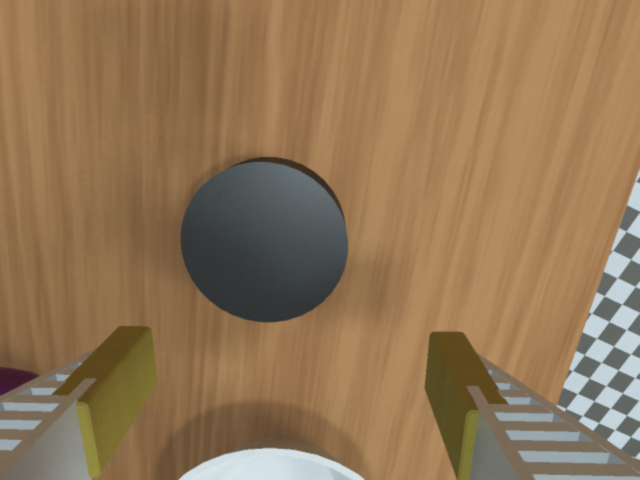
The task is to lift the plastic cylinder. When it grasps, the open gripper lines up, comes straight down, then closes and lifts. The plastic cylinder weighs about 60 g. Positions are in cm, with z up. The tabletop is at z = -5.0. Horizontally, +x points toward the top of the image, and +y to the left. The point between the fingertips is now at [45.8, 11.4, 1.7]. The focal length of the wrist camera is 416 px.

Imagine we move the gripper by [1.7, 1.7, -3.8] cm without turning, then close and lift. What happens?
The fingers miss it, and close on air.
